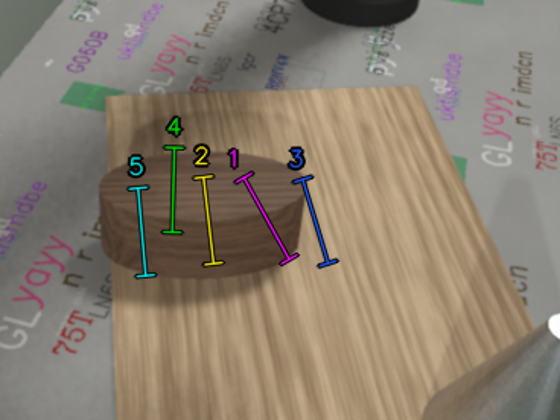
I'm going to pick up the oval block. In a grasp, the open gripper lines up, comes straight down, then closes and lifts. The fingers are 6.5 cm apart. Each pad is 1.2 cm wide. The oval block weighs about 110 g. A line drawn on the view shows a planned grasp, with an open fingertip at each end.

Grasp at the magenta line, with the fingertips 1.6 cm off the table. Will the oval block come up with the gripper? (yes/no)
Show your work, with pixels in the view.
Open fingertips: (243, 177) and (289, 259)
Way in: clear.
The fingers overlap it by 2.5 cm from their tips.
Width at the pads: 4.5 cm
Once gripped, the pads press on it about 15° from head-on.
Weight: about 110 g
Center of mass: (201, 214), 3.4 cm horizontally from the middle of where it's gripped
The pads can hold that.
Answer: yes
